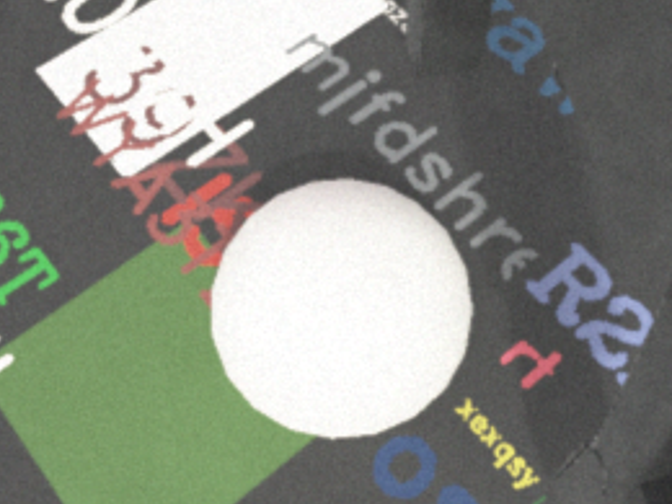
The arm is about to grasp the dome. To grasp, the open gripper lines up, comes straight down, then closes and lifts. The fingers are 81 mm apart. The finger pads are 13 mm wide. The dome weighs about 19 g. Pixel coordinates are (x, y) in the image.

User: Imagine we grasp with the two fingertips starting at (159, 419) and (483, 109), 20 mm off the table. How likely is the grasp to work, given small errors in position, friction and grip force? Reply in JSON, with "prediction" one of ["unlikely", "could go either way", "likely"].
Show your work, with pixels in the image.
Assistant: Way in: clear.
The fingers overlap it by 5 mm from their tips.
They meet a corner or a slope.
That's too steep for friction to hold.
Answer: {"prediction": "unlikely"}
